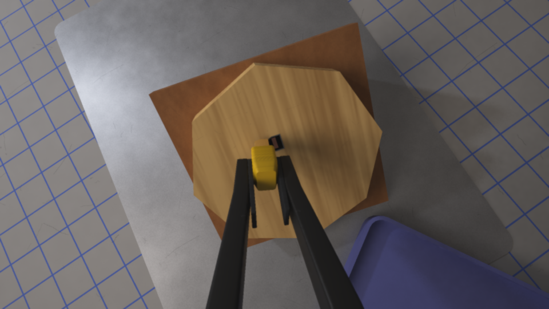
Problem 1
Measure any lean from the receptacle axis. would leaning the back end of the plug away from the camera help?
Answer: no

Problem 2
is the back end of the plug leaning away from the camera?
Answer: yes

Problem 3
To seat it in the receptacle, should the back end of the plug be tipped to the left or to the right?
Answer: right

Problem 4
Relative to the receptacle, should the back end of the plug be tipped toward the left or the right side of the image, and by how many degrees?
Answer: Toward the right side, 2 degrees

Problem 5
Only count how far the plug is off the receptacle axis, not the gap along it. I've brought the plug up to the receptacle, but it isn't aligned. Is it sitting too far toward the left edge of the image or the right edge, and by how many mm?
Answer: The left edge, 7.6 mm

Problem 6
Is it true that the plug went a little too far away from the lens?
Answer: No

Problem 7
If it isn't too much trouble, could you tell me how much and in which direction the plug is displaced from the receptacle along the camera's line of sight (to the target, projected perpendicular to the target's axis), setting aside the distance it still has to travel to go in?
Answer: 1.9 mm toward the camera

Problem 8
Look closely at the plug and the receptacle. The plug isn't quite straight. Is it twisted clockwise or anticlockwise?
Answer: clockwise
